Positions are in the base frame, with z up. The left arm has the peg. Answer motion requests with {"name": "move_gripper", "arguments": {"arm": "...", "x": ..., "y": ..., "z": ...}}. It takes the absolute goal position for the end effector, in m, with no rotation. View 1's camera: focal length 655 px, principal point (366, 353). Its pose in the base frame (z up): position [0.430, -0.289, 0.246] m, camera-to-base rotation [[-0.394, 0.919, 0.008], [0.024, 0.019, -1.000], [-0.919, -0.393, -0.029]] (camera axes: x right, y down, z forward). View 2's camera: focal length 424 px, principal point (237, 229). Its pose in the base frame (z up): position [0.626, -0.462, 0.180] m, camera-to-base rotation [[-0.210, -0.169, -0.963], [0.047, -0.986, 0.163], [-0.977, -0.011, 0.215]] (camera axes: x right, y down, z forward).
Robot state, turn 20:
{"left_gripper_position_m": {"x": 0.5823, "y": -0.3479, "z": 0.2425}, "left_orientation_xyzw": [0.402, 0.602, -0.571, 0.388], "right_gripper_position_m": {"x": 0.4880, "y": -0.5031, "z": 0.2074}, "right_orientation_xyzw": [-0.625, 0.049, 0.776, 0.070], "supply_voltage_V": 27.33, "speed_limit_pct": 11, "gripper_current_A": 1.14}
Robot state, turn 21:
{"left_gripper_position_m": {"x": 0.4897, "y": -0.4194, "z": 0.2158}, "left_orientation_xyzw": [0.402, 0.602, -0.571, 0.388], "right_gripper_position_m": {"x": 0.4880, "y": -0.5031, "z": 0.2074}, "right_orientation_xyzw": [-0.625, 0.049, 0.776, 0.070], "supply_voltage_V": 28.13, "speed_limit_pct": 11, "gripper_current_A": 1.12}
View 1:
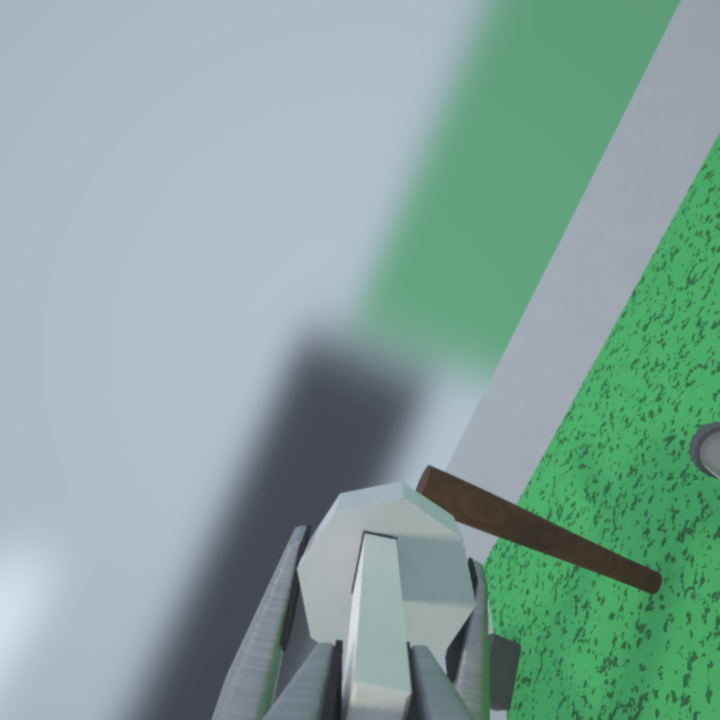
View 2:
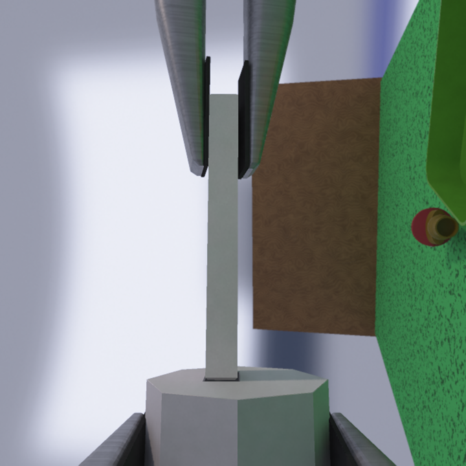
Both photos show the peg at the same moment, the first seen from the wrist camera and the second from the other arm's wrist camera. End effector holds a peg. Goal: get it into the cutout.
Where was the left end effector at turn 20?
{"x": 0.5823, "y": -0.3479, "z": 0.2425}

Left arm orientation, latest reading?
[0.402, 0.602, -0.571, 0.388]

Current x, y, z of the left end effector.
{"x": 0.4897, "y": -0.4194, "z": 0.2158}
